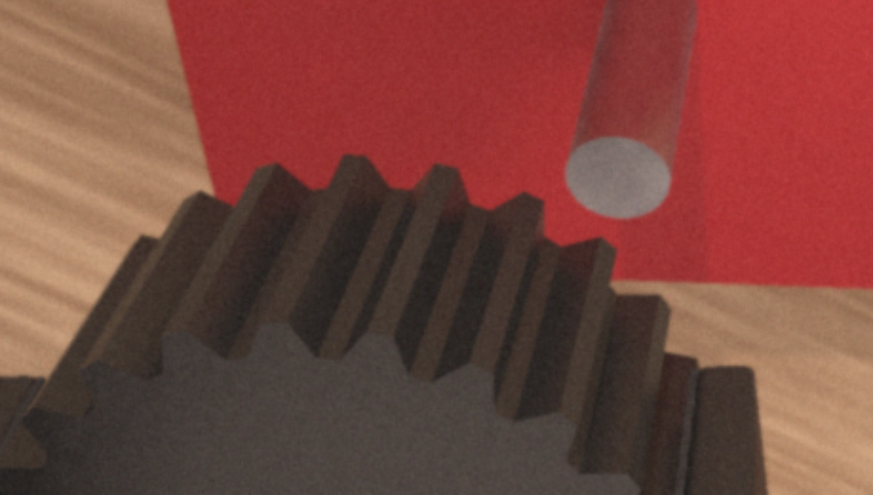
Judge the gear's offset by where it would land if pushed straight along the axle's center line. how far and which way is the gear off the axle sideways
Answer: 15 mm left
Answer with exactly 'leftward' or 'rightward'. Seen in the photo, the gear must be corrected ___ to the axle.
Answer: rightward
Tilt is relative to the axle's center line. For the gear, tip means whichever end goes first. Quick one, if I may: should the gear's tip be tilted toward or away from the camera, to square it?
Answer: Toward
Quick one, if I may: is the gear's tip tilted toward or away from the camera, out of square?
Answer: Away
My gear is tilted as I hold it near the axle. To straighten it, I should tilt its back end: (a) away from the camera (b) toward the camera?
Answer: a
